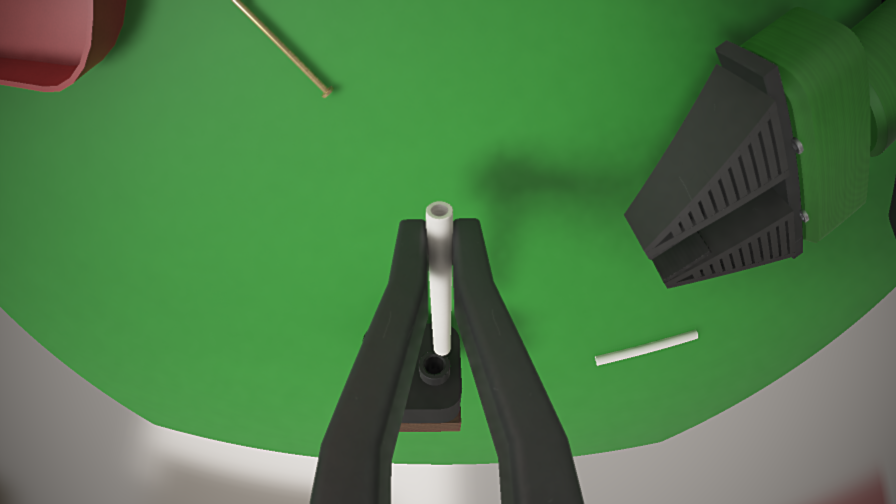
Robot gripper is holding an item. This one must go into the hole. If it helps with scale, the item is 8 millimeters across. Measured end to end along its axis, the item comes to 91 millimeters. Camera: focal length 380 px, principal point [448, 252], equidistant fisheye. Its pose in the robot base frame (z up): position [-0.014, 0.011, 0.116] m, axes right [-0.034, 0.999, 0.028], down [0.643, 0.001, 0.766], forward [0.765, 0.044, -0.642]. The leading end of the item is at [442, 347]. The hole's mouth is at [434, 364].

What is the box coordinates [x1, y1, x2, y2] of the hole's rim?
[424, 355, 444, 373]
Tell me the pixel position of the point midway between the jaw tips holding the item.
[440, 241]
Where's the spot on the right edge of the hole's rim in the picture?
[444, 364]
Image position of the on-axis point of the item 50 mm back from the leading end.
[440, 289]
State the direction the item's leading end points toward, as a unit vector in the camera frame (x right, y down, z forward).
[0.00, 0.64, 0.77]
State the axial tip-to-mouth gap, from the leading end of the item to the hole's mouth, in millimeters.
15.7 mm
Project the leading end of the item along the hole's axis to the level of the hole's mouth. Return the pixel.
[442, 360]
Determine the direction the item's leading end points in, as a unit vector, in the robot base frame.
[1.00, 0.03, 0.00]
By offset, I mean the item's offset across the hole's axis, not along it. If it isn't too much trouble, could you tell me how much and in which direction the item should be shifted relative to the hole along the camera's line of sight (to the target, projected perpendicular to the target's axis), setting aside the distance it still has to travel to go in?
2.0 mm toward the camera
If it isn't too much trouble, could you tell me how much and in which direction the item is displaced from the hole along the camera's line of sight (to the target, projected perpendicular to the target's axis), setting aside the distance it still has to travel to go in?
2.0 mm away from the camera
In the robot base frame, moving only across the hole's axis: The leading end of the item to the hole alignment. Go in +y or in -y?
-y
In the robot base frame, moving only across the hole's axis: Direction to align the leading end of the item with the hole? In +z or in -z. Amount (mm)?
+z, 2.1 mm
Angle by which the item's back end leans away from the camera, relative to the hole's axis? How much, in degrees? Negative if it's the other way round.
0
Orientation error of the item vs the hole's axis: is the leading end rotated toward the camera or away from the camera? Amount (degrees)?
0 degrees
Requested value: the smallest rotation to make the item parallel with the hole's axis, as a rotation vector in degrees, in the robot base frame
[0, 0, 0]
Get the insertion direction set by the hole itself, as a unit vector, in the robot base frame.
[1.00, 0.03, 0.00]
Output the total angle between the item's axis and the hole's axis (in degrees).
0 degrees
